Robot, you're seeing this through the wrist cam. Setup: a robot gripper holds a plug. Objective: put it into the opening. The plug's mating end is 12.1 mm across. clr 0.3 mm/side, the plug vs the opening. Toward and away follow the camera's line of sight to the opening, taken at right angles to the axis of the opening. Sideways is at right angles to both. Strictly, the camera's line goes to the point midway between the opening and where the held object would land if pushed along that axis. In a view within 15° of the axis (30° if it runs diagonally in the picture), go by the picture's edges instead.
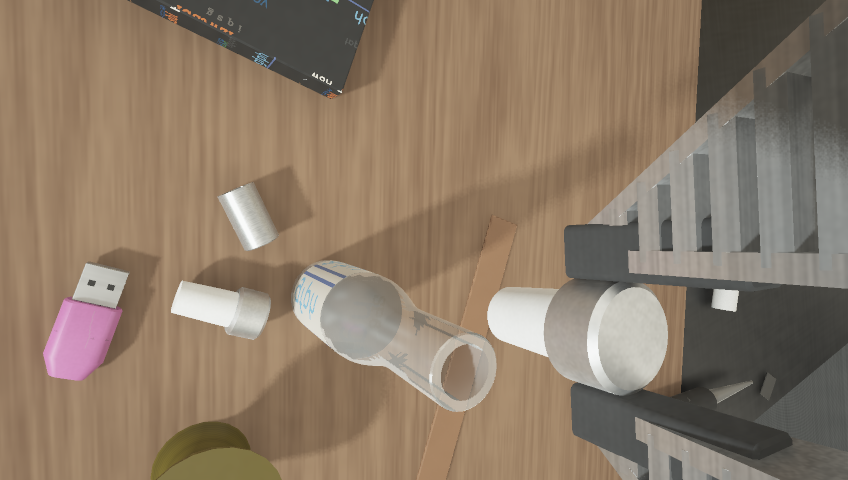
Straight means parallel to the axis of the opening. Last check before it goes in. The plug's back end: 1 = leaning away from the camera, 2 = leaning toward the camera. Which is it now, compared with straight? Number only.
2
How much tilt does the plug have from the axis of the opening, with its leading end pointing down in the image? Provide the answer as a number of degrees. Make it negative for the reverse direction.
4
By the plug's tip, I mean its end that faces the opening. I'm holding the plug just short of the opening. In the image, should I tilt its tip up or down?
Up
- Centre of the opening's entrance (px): (465, 372)
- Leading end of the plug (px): (509, 314)
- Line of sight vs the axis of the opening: 39°
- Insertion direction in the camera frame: [-0.48, -0.06, 0.87]
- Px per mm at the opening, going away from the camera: 3.6
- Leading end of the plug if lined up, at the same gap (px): (500, 391)
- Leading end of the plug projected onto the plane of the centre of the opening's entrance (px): (474, 302)
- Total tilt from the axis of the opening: 5°
